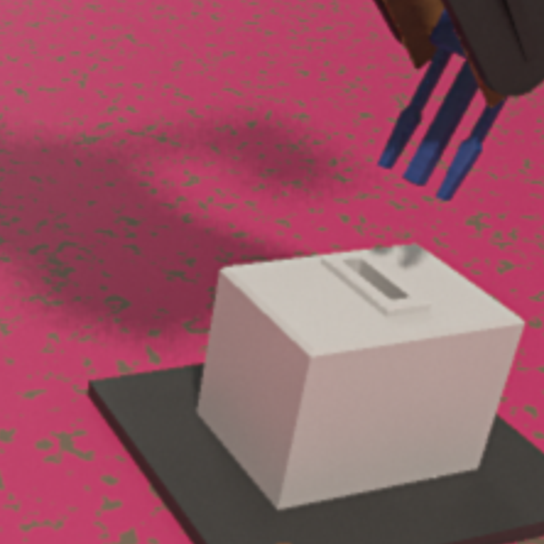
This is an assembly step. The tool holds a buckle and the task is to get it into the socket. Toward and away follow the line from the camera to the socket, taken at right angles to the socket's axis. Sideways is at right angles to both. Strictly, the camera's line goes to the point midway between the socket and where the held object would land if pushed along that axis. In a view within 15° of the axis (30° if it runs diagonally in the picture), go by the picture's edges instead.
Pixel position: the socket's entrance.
[375, 278]
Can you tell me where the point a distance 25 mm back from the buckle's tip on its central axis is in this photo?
[466, 84]
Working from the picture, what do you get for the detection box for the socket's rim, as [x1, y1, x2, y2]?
[340, 257, 412, 300]
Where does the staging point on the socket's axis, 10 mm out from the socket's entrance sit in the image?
[384, 241]
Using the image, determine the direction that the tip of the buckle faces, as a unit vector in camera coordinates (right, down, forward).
[-0.37, 0.85, 0.38]
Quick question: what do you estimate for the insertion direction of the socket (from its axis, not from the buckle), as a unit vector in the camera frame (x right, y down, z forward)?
[-0.06, 0.85, 0.52]
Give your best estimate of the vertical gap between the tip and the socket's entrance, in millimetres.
25.0 mm
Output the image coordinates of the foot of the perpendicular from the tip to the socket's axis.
[397, 184]
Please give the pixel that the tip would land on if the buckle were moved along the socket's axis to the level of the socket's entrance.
[389, 276]
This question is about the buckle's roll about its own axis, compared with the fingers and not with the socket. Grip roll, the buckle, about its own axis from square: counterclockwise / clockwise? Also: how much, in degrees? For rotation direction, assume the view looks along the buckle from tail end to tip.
counterclockwise, 23°
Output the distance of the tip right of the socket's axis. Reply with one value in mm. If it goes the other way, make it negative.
3.2
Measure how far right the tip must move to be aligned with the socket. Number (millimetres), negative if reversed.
-3.2
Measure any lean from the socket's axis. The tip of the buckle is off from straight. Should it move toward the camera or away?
away
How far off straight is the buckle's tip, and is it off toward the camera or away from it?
13°, toward the camera
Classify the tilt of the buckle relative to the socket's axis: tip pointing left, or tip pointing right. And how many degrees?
left, 14°
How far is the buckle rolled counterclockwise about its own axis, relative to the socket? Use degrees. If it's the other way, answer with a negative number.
23
